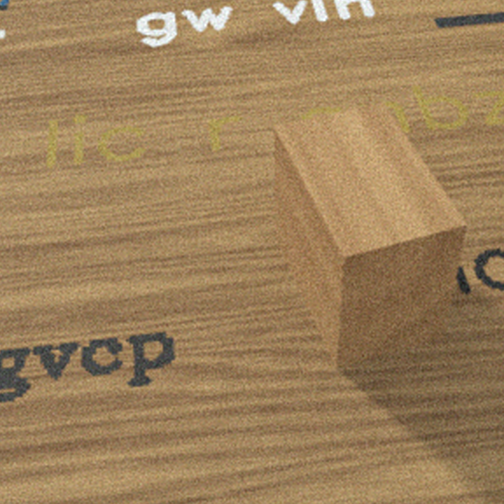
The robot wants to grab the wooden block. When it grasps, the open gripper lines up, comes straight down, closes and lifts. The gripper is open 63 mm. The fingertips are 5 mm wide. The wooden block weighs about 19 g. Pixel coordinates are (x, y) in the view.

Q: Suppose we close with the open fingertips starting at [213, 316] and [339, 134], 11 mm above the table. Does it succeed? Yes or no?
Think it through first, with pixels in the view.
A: Way in: clear.
The fingers overlap it by 23 mm from their tips.
They meet a corner or a slope.
That's too steep for friction to hold.
Answer: No
